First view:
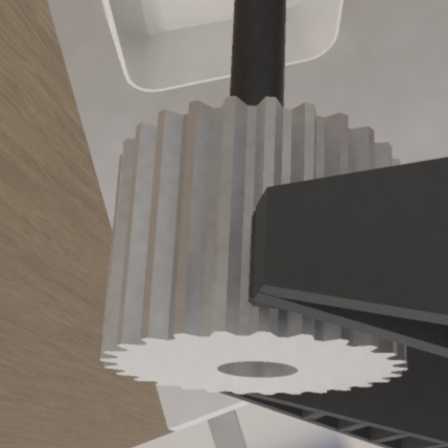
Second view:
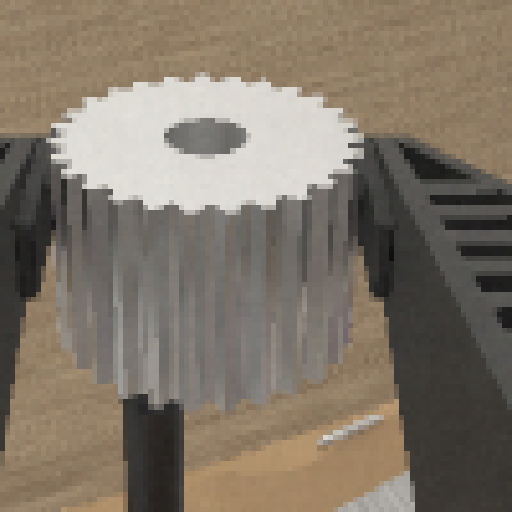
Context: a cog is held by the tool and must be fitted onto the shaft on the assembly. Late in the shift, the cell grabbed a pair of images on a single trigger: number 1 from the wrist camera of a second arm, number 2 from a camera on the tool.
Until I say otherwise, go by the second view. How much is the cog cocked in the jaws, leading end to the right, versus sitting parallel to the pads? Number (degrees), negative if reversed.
0
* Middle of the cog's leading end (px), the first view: (263, 179)
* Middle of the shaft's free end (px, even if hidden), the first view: (255, 134)
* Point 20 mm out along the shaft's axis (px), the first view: (249, 318)
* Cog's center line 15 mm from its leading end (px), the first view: (259, 333)
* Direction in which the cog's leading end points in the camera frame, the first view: [0.00, -0.96, 0.26]
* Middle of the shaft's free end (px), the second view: (152, 391)
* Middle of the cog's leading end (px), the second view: (205, 322)
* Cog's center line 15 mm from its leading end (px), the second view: (205, 172)
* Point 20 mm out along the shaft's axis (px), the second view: (147, 201)
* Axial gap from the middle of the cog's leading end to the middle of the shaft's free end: 8 mm
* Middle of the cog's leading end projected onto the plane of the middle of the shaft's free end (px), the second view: (205, 390)
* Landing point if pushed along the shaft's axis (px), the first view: (266, 107)
